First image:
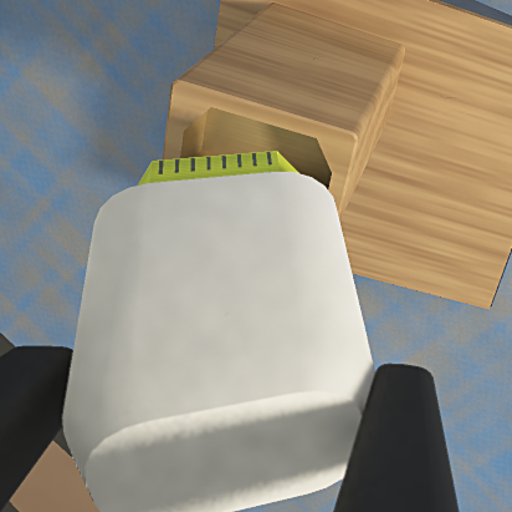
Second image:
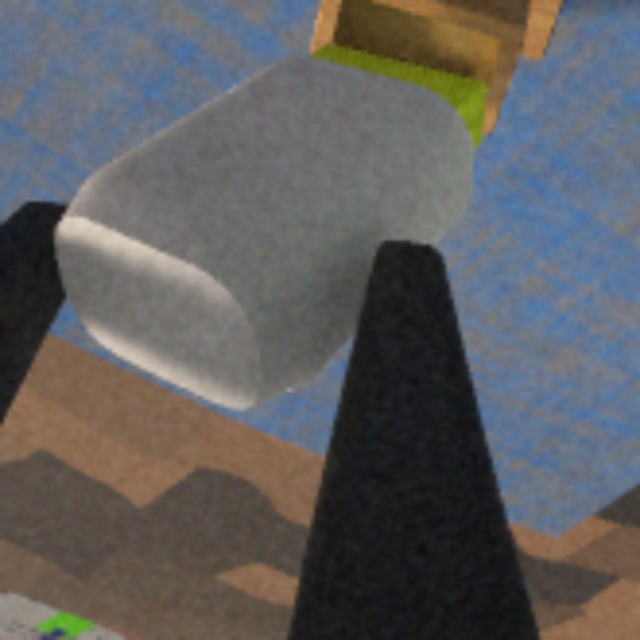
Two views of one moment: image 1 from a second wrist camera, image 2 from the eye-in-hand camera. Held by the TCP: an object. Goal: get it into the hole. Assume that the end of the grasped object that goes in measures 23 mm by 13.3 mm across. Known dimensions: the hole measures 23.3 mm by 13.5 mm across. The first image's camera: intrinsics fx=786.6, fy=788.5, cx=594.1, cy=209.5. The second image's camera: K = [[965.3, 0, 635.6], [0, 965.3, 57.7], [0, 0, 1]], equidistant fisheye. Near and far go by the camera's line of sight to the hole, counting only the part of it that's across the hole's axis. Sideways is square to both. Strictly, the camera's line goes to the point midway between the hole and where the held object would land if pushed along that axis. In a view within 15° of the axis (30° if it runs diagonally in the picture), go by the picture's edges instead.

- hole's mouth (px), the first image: (257, 159)
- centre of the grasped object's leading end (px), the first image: (222, 193)
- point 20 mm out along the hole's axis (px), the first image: (211, 220)
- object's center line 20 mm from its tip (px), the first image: (226, 278)
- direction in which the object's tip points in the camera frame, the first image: [-0.37, -0.56, 0.74]
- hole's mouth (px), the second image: (412, 57)
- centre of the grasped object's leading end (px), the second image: (404, 108)
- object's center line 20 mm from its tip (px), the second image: (319, 176)
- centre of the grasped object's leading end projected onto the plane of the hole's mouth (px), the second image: (418, 60)
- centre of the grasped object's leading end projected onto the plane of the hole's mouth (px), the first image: (251, 156)
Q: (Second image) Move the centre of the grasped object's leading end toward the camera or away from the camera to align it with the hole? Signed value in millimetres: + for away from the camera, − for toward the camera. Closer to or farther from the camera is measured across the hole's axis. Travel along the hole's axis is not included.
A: -0.2
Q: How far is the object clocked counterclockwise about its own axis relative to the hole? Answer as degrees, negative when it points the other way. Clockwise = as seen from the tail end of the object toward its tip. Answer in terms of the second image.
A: 14
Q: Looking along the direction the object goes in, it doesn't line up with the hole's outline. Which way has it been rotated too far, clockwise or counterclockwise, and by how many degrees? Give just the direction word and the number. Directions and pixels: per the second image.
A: counterclockwise 14
